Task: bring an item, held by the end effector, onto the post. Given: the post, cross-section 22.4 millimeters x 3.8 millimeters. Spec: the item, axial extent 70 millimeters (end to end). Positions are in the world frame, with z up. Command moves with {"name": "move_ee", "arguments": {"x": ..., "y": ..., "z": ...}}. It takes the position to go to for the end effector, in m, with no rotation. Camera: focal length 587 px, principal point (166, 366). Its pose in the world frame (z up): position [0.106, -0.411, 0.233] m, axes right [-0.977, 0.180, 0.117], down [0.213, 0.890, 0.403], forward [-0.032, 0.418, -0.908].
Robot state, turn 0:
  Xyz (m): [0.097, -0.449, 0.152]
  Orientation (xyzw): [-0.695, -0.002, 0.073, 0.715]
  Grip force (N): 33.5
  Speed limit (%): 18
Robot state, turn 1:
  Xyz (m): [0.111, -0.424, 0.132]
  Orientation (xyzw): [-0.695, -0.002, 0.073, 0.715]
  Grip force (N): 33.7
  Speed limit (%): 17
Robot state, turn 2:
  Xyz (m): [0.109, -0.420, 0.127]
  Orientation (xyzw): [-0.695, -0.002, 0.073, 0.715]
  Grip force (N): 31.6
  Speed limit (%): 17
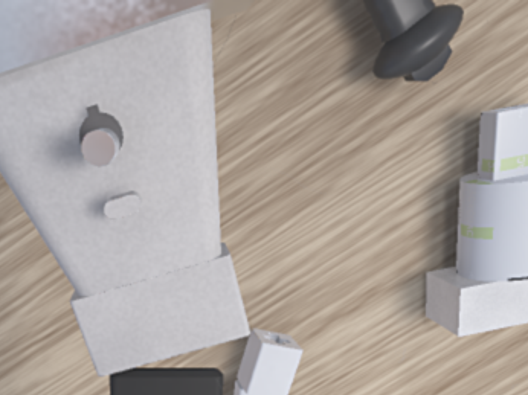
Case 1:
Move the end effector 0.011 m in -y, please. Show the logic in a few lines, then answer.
Now at [0.109, -0.420, 0.127]
Move by [0.000, -0.011, 0.000]
x: 0.109 + 0.000 = 0.109
y: -0.420 - 0.011 = -0.431
z: 0.127 + 0.000 = 0.127
Answer: {"name": "move_ee", "arguments": {"x": 0.109, "y": -0.431, "z": 0.127}}
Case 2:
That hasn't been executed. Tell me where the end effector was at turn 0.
[0.097, -0.449, 0.152]
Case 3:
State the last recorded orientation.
[-0.695, -0.002, 0.073, 0.715]
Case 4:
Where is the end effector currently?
[0.109, -0.420, 0.127]
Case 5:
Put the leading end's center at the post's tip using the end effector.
{"name": "move_ee", "arguments": {"x": 0.111, "y": -0.416, "z": 0.127}}
